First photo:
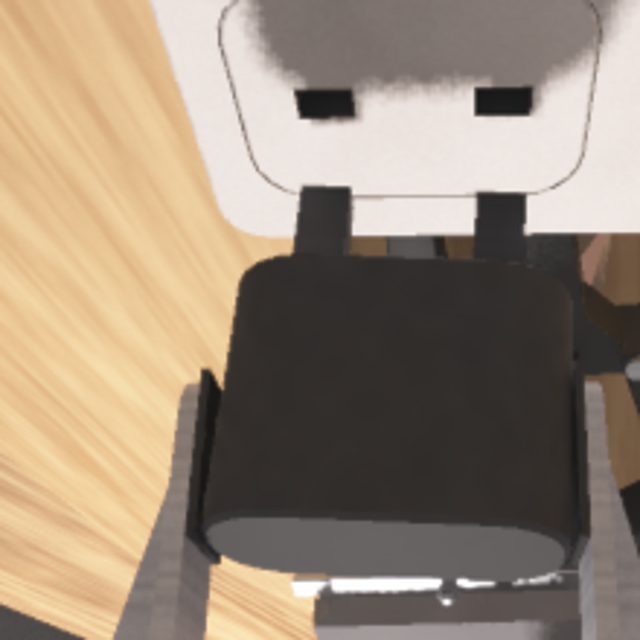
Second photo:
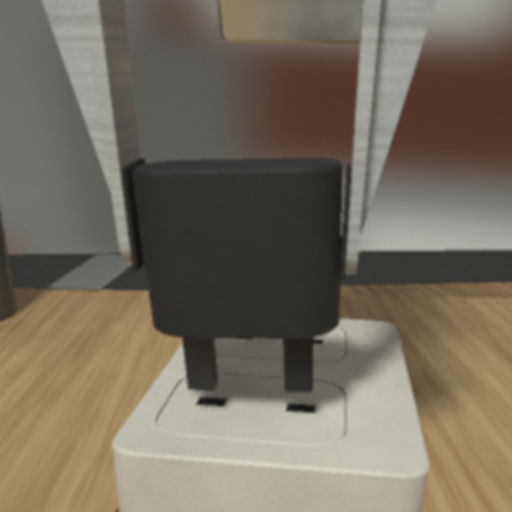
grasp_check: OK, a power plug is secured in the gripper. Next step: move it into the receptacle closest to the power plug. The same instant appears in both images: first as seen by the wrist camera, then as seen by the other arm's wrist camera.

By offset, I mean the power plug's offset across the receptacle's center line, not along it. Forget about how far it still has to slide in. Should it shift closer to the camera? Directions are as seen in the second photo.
No
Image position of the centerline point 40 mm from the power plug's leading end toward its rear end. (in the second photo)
(240, 205)
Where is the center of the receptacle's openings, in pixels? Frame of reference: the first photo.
(414, 102)
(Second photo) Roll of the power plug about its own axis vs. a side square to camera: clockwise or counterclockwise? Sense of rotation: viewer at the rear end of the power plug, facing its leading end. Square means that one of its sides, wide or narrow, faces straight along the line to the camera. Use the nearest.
clockwise
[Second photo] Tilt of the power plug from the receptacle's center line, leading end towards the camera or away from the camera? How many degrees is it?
away, 1.2°
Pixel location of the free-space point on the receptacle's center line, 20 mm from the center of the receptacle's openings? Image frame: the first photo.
(413, 233)
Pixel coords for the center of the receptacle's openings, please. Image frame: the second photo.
(256, 404)
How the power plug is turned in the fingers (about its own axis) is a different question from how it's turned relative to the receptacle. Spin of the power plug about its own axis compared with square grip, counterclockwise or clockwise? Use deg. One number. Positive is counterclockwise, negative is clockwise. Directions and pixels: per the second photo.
0.1
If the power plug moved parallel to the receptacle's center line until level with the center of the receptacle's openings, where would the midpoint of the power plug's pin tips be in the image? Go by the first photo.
(414, 147)
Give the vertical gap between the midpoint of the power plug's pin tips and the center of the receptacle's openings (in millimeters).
8 mm
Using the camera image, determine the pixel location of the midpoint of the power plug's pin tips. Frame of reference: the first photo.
(414, 196)
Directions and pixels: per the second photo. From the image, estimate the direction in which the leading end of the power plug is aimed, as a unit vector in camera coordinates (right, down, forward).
[0.03, 0.89, 0.46]
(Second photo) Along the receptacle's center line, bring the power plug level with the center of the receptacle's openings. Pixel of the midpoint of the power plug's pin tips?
(250, 419)
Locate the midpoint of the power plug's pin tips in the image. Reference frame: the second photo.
(250, 388)
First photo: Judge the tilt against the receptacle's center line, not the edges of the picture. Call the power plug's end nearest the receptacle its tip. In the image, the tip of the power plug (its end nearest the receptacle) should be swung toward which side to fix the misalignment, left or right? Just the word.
left
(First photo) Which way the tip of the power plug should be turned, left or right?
It should be turned to the left.
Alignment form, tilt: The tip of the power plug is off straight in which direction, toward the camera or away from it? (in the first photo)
The tip is off straight by 1.9° toward the camera.
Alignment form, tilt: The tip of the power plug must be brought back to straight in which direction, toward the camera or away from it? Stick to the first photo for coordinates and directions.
The tip must be brought back 1.9° away from the camera.
